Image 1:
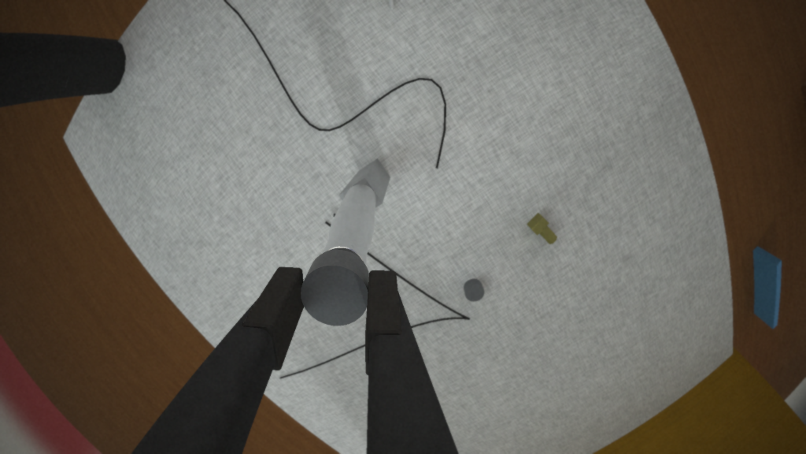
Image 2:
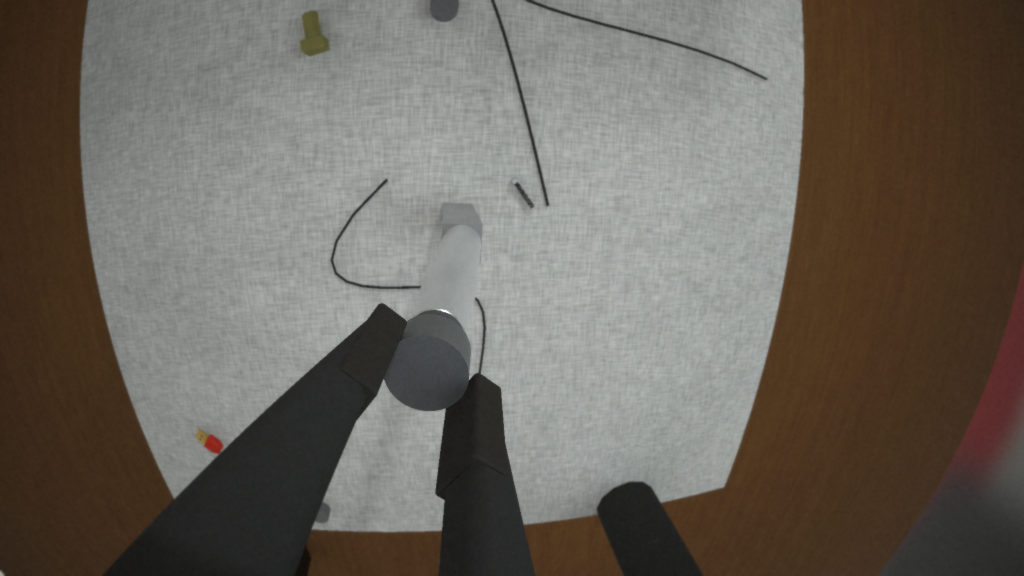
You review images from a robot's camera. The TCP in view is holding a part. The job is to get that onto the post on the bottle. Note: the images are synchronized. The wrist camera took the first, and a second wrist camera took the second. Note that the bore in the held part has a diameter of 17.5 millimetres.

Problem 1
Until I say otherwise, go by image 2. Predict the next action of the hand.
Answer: It's lined up and straight, so push it straight on.
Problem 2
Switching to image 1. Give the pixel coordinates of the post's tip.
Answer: [341, 269]
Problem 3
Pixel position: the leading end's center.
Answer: [339, 278]
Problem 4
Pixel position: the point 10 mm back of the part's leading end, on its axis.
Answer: [335, 291]
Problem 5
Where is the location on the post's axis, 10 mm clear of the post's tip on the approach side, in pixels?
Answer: [338, 281]
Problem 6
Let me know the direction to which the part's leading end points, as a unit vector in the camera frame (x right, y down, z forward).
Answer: [-0.06, -0.28, 0.96]
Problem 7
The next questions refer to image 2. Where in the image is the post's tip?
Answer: [435, 337]
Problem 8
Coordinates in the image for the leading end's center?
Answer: [432, 349]
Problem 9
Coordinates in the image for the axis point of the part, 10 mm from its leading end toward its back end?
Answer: [427, 368]
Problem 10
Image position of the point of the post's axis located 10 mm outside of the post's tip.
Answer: [431, 353]
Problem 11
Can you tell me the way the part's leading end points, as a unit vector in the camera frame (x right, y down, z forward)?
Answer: [-0.05, -0.31, 0.95]
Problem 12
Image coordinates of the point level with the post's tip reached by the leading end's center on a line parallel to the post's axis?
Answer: [435, 337]
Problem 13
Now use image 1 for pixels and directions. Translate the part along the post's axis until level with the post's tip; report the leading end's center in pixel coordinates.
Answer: [341, 269]
